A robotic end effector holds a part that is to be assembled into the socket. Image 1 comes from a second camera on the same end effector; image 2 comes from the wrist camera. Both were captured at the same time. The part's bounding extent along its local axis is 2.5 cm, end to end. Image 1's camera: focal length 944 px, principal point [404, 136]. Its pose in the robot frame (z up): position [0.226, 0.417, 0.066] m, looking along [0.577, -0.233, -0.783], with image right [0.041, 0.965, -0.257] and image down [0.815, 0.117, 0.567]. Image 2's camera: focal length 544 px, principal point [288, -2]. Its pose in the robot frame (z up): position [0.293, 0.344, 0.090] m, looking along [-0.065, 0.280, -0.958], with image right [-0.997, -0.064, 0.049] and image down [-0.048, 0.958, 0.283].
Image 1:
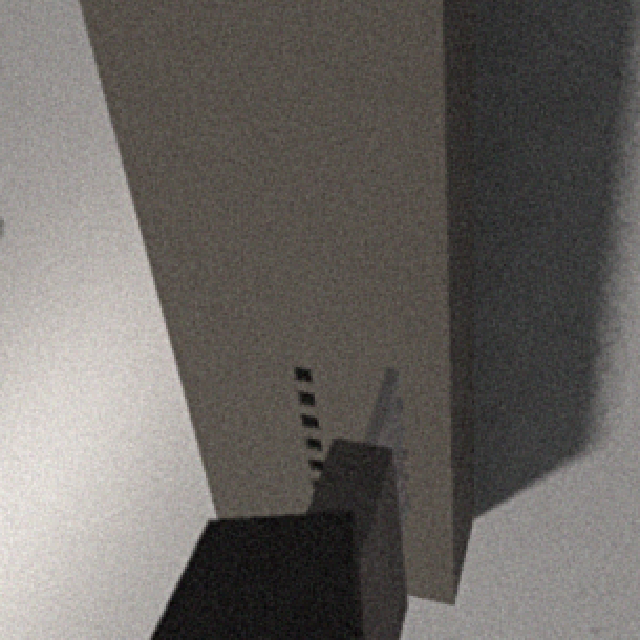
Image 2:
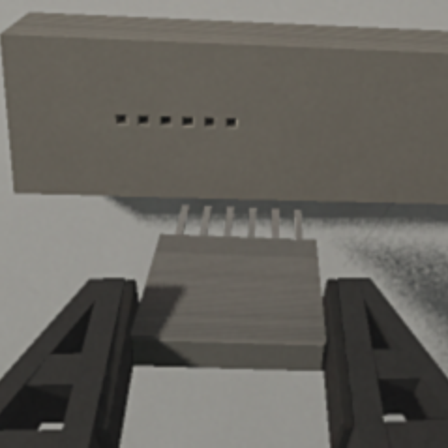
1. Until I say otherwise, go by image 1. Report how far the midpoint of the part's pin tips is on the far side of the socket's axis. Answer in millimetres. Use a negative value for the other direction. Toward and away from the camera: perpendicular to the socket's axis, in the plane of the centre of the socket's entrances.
-13.9
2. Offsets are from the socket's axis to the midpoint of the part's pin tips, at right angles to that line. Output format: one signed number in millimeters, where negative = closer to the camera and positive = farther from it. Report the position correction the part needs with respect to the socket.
13.9
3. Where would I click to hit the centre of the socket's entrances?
[312, 433]
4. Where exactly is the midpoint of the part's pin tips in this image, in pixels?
[400, 439]
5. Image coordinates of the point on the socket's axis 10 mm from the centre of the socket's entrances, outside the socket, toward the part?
[276, 521]
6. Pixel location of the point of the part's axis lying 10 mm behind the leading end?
[368, 547]
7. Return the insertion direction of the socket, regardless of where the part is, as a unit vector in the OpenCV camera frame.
[0.26, -0.57, 0.78]
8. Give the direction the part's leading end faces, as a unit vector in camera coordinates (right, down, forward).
[0.24, -0.59, 0.77]
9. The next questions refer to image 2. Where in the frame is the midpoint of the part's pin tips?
[241, 210]
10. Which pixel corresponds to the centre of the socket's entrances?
[177, 121]
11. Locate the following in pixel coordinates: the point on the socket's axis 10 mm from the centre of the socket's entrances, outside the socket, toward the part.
[166, 156]
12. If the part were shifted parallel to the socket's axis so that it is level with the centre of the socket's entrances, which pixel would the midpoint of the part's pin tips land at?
[243, 184]
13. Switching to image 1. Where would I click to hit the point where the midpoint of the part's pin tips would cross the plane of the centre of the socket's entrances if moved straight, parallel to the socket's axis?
[419, 379]
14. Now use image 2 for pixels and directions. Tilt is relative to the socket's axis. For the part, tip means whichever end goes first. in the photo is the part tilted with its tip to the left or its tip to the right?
right
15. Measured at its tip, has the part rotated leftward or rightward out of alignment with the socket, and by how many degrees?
Rightward, 2°
